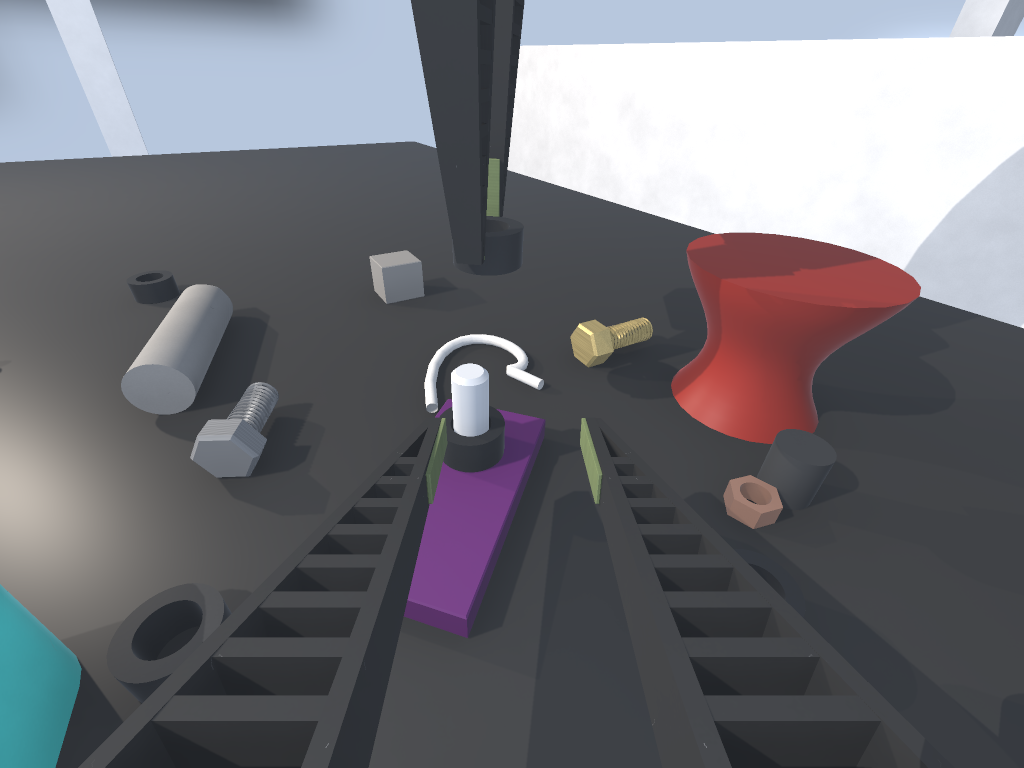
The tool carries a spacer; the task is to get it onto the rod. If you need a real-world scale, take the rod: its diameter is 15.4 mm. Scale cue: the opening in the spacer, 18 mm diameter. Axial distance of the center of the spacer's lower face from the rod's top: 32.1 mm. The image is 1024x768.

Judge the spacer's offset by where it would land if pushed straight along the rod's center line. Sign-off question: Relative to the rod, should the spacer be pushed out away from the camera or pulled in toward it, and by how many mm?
In toward the camera, 35.6 mm
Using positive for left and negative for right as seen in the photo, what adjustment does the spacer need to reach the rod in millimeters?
+8.1 mm
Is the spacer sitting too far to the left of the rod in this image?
No
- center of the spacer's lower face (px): (487, 262)
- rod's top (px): (469, 371)
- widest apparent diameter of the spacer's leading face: 69 px
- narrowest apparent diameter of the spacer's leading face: 24 px
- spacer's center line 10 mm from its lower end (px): (487, 239)
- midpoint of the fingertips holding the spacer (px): (480, 247)
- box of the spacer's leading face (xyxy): [453, 251, 522, 275]
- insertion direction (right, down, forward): [-0.03, 0.82, 0.57]
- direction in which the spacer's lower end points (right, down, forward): [-0.03, 0.82, 0.57]
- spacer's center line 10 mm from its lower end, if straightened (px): (487, 239)
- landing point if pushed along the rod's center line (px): (487, 329)
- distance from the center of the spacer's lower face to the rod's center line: 36.5 mm
